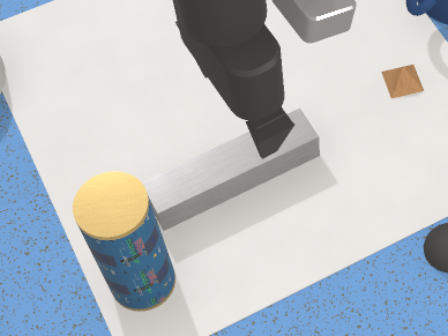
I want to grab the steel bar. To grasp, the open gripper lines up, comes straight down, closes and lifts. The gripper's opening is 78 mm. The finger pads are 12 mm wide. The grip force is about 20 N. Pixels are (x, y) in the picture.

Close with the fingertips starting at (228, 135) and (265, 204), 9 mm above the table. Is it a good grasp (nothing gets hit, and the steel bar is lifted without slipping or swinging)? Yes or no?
Yes
